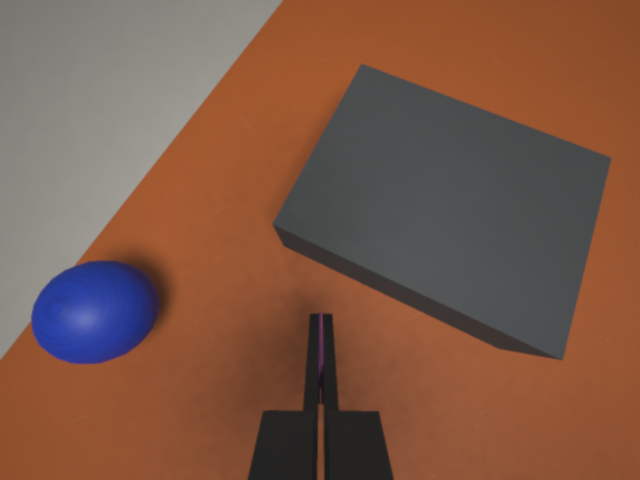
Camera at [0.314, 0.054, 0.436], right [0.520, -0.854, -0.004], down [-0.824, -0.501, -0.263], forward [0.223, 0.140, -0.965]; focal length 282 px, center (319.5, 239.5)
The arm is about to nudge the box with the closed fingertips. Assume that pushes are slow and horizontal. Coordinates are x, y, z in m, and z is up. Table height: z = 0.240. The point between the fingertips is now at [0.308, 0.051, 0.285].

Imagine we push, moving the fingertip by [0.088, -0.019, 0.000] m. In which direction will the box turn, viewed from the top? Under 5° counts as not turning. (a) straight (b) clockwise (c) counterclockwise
a

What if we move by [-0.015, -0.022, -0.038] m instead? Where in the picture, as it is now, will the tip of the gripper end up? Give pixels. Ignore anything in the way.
[338, 368]

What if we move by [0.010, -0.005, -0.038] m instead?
[335, 317]

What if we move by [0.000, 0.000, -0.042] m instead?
[321, 326]
